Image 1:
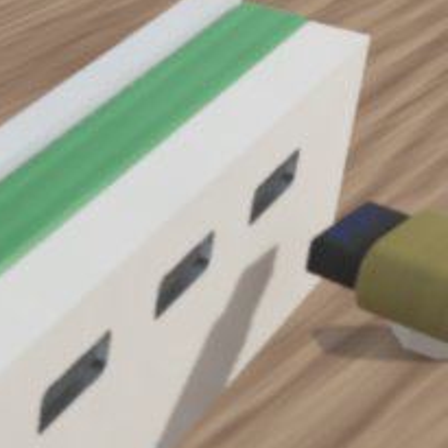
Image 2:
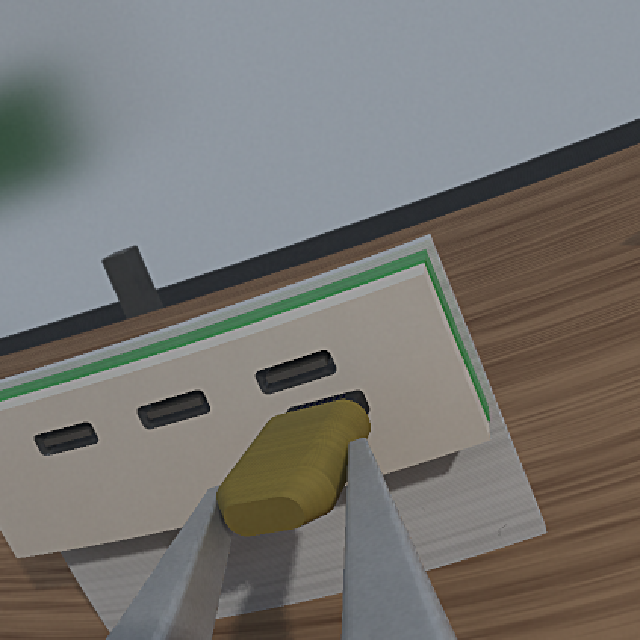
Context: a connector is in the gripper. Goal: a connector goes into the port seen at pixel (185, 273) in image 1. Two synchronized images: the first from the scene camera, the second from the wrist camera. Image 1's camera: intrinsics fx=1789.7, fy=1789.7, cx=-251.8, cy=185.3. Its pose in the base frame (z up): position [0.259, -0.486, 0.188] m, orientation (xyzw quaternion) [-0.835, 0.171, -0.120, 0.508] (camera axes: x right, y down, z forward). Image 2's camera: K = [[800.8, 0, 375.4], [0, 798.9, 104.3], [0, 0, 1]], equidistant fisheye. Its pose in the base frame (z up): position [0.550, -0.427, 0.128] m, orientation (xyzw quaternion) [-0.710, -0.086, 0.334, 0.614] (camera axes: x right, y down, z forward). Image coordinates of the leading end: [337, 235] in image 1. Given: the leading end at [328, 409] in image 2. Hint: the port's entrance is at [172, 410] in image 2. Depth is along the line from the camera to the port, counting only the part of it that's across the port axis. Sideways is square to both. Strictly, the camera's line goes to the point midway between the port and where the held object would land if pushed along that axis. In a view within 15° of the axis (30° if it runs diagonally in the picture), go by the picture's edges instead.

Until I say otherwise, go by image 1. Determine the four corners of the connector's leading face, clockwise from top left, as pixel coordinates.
[309, 238], [370, 197], [363, 232], [302, 274]
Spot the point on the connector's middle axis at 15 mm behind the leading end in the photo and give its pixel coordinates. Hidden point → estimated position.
[437, 272]
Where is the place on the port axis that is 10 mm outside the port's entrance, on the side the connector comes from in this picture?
[260, 298]
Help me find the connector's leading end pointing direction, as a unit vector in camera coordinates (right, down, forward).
[-0.72, -0.33, 0.61]
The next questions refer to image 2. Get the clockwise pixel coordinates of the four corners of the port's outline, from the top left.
[134, 408], [201, 388], [212, 411], [145, 430]
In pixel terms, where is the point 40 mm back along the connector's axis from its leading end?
[266, 512]
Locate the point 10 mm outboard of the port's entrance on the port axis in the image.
[159, 428]
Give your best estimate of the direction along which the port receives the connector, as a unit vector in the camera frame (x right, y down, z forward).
[0.07, -0.05, 1.00]
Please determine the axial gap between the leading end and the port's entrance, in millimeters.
8.3 mm
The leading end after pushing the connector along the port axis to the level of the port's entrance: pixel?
[333, 394]
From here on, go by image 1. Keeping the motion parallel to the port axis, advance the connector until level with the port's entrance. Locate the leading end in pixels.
[281, 218]
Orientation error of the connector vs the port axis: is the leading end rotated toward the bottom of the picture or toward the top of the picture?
Up
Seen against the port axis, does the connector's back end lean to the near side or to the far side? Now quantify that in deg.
Near side, 8°
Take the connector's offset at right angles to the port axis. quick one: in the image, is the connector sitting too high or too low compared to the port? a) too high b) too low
a
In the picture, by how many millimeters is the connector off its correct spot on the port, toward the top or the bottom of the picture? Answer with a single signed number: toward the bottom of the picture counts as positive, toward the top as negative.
-11.1 mm
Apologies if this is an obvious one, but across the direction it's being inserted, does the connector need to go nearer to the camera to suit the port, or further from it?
nearer
